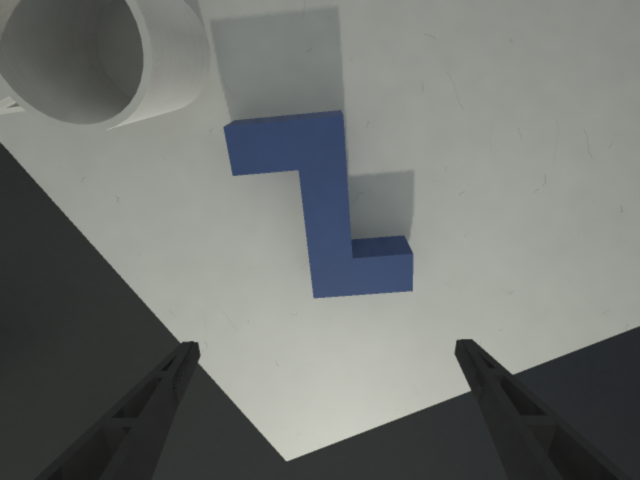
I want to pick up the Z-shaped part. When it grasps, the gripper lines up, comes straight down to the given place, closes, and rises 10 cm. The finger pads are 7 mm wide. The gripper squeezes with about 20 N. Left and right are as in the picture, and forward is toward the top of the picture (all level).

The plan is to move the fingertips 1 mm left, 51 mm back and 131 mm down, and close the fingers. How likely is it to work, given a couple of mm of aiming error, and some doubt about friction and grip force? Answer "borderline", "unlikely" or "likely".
unlikely
